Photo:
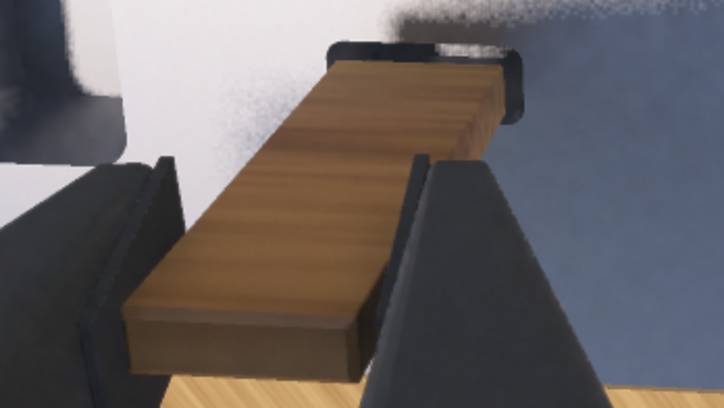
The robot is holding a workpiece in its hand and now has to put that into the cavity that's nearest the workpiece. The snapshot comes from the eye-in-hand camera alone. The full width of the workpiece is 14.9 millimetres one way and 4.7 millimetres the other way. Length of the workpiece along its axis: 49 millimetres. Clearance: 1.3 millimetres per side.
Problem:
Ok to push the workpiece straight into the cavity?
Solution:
Yes. It's lined up and straight, so guide it straight in.

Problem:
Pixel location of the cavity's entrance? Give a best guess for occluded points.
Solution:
x=425, y=83

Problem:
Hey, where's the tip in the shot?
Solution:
x=421, y=86

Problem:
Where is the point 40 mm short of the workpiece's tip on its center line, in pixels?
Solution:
x=282, y=284

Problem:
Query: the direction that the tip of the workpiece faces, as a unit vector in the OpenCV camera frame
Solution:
[0.09, -0.36, 0.93]

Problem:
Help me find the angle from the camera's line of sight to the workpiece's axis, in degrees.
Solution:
24°

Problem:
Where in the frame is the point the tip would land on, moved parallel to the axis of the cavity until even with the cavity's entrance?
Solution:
x=425, y=81

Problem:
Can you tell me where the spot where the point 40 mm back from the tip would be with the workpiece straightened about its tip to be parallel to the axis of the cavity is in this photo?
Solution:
x=284, y=284
